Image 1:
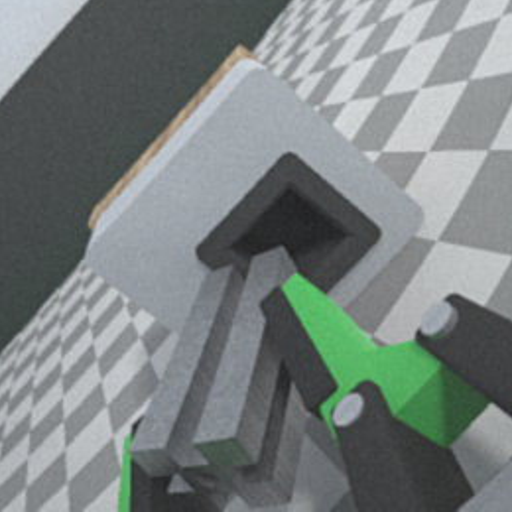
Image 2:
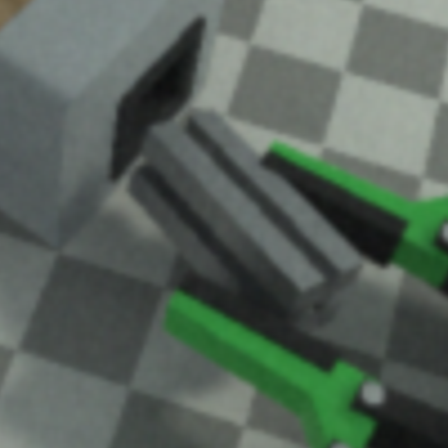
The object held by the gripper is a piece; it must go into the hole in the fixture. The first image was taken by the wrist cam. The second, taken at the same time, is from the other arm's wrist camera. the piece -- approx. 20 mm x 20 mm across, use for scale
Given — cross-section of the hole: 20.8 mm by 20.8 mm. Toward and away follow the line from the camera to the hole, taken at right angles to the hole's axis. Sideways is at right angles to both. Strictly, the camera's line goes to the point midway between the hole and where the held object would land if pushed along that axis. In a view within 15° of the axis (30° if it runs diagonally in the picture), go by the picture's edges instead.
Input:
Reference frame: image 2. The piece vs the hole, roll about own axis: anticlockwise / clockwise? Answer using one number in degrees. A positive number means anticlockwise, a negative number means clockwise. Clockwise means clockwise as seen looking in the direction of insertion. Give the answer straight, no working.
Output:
-18
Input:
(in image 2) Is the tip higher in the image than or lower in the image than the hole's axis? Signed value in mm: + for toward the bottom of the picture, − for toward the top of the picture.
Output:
8.4
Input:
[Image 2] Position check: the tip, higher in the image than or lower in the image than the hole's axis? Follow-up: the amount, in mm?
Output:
Lower, 8.4 mm
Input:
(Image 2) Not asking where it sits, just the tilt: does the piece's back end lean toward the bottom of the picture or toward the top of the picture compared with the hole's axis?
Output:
Down
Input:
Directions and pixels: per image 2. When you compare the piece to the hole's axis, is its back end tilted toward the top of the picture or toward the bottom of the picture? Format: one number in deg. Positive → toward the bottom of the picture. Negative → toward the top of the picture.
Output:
12
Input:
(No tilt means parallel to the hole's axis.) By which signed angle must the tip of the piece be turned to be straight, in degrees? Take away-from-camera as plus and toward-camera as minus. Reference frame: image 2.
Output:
-15°
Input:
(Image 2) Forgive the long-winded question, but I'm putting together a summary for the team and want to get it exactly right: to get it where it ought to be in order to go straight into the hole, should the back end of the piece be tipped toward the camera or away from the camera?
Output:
Away
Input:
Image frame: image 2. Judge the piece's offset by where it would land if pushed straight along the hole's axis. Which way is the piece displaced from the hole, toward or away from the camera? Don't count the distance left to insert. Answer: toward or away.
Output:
toward
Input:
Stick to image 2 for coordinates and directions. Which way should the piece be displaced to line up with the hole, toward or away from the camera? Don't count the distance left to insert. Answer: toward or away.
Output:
away
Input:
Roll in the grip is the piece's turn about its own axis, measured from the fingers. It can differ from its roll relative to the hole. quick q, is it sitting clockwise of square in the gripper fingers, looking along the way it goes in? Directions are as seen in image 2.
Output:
yes
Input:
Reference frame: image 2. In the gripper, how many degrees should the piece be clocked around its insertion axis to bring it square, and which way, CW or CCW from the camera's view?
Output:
19° CCW
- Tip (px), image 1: (263, 292)
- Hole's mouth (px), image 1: (291, 245)
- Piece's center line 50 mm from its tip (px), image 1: (213, 468)
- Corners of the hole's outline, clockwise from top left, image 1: (290, 188), (349, 238), (291, 297), (231, 251)
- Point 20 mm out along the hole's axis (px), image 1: (308, 282)
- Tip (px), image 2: (169, 149)
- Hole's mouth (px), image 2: (159, 101)
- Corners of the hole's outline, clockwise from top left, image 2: (188, 49), (178, 100), (131, 153), (138, 102)
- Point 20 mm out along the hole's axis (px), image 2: (227, 144)
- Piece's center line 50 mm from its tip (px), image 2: (309, 298)
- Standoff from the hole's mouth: 10.2 mm
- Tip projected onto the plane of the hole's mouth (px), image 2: (134, 126)
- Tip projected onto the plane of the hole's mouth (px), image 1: (257, 273)
